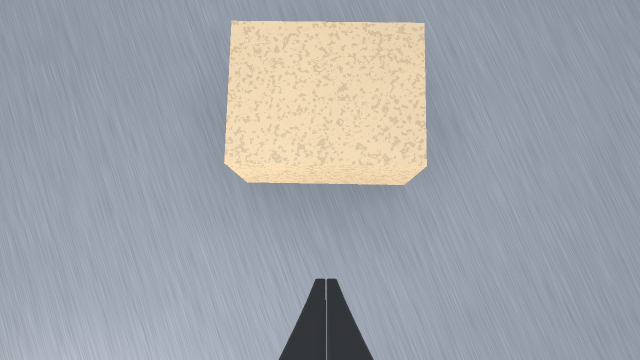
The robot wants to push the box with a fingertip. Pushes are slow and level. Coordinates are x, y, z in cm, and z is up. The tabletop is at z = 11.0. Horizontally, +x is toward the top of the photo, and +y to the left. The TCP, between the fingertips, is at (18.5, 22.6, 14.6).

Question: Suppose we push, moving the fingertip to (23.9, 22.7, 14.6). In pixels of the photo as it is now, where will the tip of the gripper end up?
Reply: (322, 131)

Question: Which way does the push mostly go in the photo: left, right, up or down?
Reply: up

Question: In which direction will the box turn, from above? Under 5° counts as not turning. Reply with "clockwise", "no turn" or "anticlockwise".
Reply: no turn

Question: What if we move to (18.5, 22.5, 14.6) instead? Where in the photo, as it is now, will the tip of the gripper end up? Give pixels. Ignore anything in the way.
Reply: (329, 290)

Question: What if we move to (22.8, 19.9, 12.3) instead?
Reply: (393, 171)
